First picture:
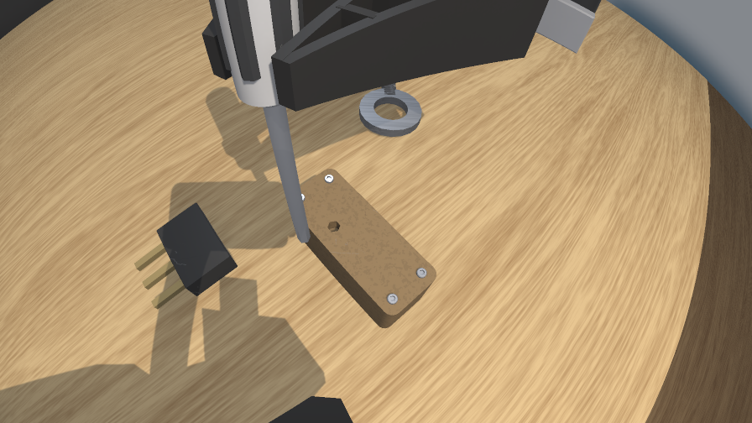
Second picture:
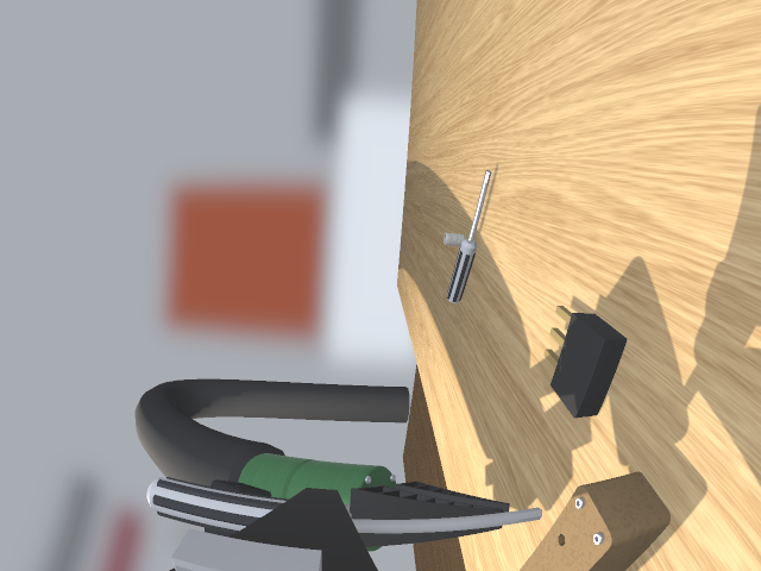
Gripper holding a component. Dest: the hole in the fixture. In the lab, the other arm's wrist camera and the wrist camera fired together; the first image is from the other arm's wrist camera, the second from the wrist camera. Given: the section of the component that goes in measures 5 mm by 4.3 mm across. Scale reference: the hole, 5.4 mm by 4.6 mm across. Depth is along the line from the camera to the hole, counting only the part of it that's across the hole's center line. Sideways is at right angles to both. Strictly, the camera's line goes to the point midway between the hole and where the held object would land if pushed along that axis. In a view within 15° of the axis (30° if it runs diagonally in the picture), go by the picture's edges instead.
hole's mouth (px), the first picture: (333, 226)
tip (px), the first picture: (304, 237)
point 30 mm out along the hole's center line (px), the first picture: (331, 184)
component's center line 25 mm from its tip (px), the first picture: (295, 204)
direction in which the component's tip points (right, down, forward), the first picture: [-0.08, 0.50, 0.86]
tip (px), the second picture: (539, 513)
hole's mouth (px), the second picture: (561, 540)
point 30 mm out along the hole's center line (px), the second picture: (485, 554)
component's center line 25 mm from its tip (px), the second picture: (478, 521)
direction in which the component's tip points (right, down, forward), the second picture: [1.00, 0.06, 0.04]
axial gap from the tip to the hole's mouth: 5 mm
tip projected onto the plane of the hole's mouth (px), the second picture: (550, 511)
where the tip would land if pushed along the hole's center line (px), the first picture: (305, 243)
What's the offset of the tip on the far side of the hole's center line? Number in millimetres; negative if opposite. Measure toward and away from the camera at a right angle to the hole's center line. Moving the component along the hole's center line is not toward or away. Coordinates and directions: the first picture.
-5
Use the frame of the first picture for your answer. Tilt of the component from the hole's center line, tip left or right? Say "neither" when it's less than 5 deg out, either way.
neither
